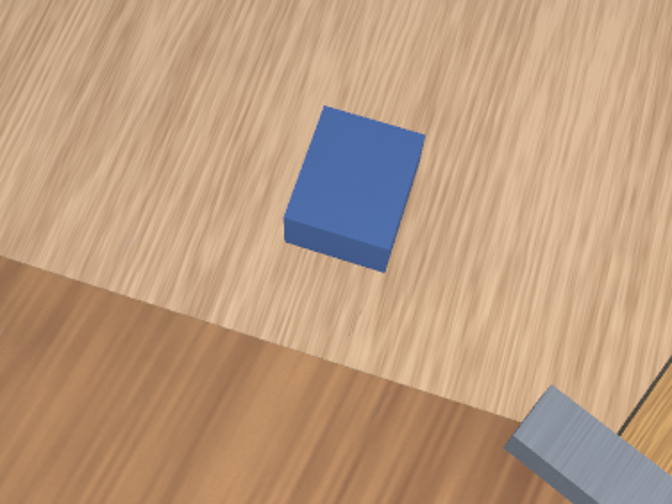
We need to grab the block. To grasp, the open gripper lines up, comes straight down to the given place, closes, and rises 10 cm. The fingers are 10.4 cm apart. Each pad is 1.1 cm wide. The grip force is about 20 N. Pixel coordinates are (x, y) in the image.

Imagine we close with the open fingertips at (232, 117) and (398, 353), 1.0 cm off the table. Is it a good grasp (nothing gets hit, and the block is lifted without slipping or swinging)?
No.
